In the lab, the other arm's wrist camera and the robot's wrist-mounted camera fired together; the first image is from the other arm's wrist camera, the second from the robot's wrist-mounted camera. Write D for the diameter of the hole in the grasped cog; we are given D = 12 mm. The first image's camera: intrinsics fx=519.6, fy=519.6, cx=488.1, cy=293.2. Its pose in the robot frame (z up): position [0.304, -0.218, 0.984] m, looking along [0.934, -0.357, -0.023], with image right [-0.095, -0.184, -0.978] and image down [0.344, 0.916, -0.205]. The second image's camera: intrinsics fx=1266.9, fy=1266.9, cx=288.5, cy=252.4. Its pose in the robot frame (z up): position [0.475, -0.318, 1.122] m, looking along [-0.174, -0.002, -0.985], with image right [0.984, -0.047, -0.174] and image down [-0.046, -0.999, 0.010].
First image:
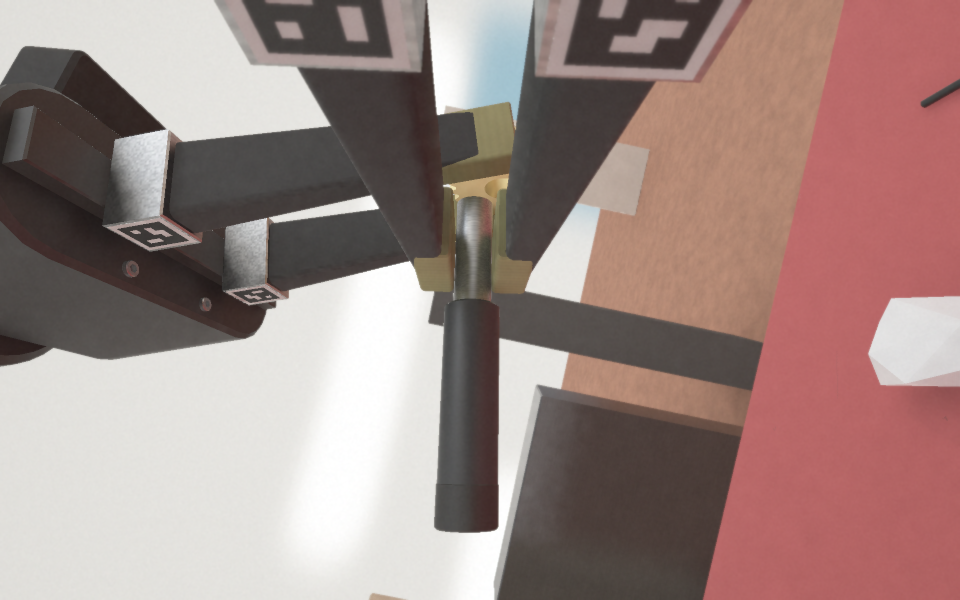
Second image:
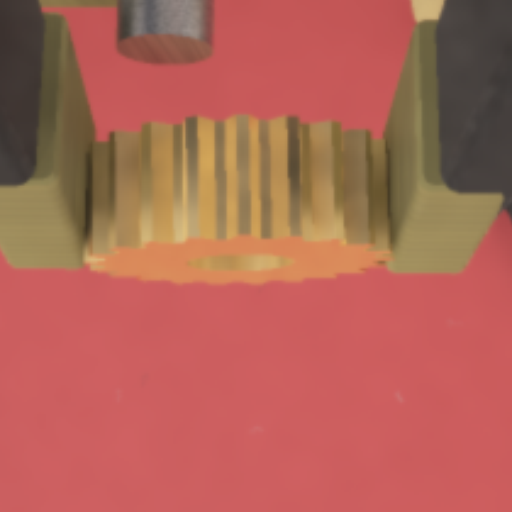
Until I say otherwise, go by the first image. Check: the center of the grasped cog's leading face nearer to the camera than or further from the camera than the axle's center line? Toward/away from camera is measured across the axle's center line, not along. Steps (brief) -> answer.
The first image: leading end at [503, 189], axle at [474, 204]
The second image: leading end at [238, 155], axle at [164, 50]
Let g be the gap along the axis, d the offset away from the first image's camera, and s the offset to the right in the first image
s ≈ 8.6 mm
In the first image it looks 5.2 mm out along the axis: 0.88 g - 0.48 d + 0.02 s = 5.2
In the second image it looks 8.5 mm across the axis (right is positive): 0.98 d + 0.2 s = 8.5
Solving: g = 9.5 mm, d = 6.9 mm
Final answer: Further
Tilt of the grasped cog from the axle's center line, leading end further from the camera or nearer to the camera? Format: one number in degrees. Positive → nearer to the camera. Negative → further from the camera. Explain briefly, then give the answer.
Leading end at [503, 189]
10 mm back along its center line: [503, 162]
If it were straight, that would be at [503, 161]
The difference has a component of 0.6 px further from the camera
At about 1.76 px/mm, that's 0.6 / 1.76 = 0.3 mm
Its back end leans asin(0.3 / 10) = 2° that way, so its leading end points nearer to the camera
Final answer: +2
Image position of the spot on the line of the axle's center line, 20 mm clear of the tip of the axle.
[476, 147]
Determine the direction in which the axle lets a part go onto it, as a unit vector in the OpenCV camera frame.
[-0.02, 0.95, -0.32]
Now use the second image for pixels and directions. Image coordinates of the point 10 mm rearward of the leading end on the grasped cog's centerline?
[240, 242]
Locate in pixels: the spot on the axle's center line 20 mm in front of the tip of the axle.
[160, 233]
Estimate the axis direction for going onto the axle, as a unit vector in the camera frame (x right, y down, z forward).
[0.01, -0.99, 0.16]
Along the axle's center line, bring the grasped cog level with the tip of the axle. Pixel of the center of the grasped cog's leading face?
[239, 73]
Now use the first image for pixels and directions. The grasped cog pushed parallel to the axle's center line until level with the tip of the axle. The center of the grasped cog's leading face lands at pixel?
[503, 216]
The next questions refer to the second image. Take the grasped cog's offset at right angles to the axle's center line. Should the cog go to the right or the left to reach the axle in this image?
The left
